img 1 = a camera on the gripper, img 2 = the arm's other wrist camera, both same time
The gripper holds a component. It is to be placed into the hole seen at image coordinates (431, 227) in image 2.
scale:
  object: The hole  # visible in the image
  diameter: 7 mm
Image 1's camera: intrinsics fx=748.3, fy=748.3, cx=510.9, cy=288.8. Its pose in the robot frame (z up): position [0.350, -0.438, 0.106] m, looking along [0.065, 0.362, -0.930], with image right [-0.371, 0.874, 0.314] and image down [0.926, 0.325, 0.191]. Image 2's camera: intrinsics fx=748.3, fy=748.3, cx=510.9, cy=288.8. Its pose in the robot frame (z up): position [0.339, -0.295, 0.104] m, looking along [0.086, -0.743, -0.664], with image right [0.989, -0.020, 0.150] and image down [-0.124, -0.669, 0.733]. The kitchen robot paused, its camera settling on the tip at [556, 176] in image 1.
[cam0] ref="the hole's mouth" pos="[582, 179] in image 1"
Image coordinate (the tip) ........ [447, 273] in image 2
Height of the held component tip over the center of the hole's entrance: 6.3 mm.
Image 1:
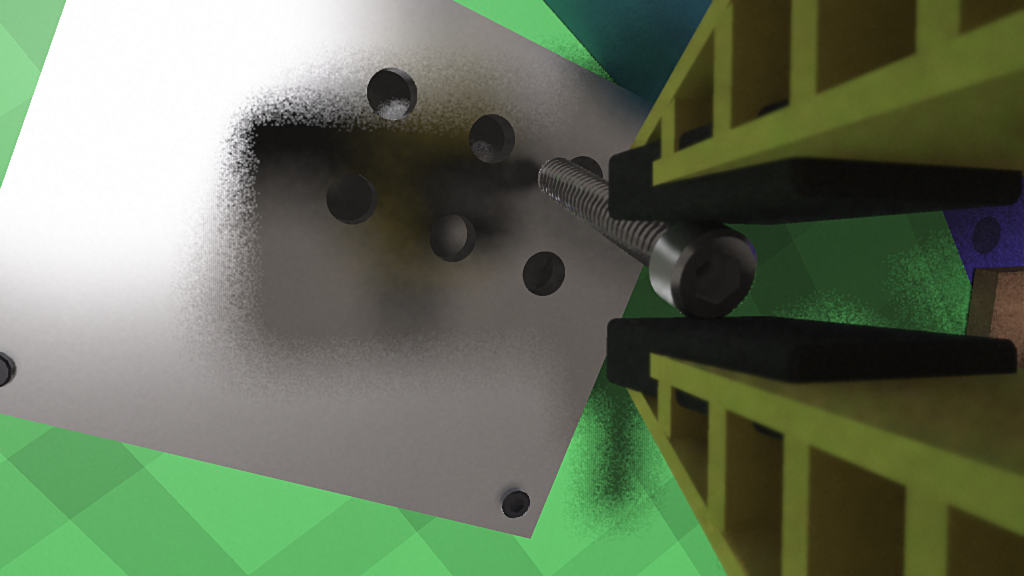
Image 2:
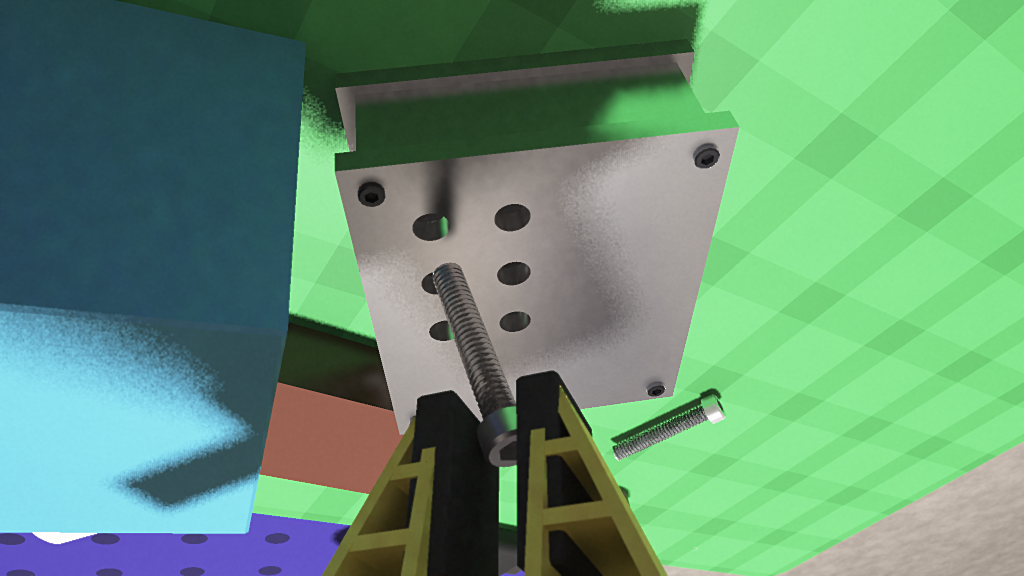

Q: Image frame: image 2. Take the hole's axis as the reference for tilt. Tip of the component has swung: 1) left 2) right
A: 1
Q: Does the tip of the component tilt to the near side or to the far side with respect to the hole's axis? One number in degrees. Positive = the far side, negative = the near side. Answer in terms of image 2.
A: +4
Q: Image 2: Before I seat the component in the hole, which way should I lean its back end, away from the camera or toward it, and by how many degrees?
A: Away from the camera, by 4 degrees.
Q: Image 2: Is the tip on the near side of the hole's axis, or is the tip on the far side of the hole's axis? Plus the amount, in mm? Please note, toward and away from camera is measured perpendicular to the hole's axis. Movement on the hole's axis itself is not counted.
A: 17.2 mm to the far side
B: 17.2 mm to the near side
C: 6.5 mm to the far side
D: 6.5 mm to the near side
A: C
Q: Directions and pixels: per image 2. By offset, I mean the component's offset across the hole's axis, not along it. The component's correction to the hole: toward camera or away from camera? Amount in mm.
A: Toward camera, 6.5 mm.
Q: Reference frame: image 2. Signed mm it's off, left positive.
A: -1.9 mm
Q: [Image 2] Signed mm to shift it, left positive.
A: 1.9 mm
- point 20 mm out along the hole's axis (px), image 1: [644, 187]
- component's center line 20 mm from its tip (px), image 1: [616, 214]
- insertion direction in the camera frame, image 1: [-0.31, -0.19, 0.93]
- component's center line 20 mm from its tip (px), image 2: [475, 348]
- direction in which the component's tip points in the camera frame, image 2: [-0.30, -0.66, 0.69]
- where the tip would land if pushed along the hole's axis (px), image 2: [444, 250]
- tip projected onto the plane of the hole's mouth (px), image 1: [540, 174]
